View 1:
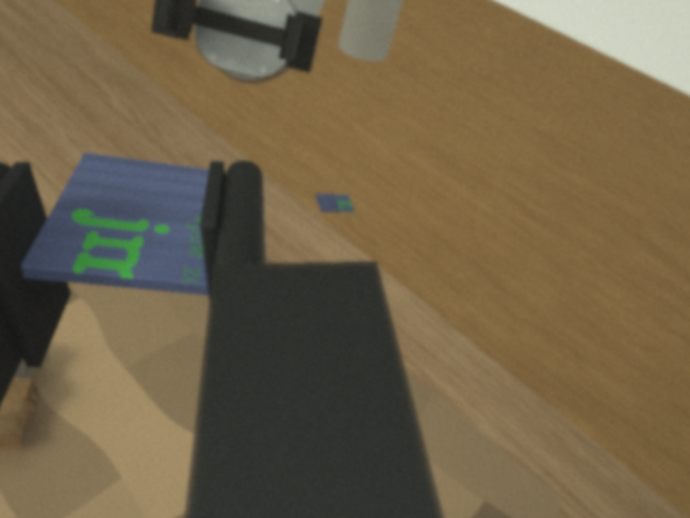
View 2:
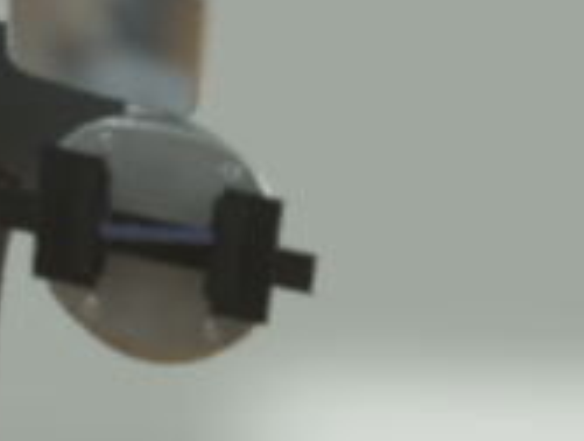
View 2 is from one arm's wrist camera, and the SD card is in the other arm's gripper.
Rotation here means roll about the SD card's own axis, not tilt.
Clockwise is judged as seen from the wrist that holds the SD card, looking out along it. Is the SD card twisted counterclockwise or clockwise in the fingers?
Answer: Clockwise
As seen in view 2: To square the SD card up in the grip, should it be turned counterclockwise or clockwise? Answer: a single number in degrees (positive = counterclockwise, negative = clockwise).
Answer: -9.3
